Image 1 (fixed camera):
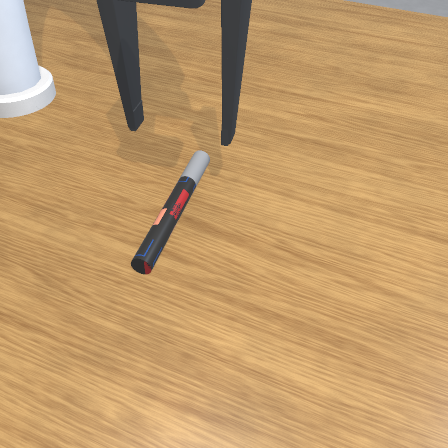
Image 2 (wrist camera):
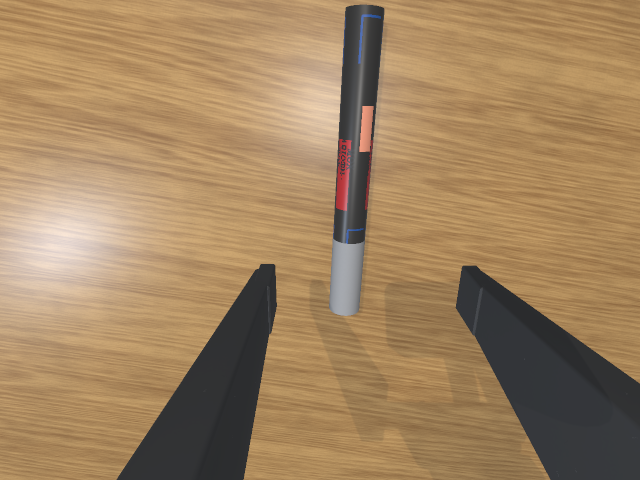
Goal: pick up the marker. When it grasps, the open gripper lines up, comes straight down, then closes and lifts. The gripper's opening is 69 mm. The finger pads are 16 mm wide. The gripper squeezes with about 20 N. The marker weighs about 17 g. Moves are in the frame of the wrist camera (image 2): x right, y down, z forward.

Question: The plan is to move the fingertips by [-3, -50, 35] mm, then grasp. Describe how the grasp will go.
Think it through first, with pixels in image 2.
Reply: Open fingertips: [277, 170] and [424, 171]
Their height above the table: 8 mm
Way in: clear.
The fingers overlap it by 8 mm from their tips.
Width at the pads: 15 mm
Once gripped, the pads press on it about 5° from head-on.
Weight: about 17 g
Center of mass: [353, 179], 4 mm horizontally from the middle of where it's gripped
The pads can hold that.
Answer: It's held firmly, and lifts cleanly.

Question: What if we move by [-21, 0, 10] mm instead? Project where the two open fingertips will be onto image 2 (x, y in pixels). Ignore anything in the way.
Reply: [226, 282] and [396, 284]

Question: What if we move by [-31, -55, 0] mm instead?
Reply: [195, 140] and [377, 141]

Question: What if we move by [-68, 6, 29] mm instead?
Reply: [135, 292] and [286, 293]
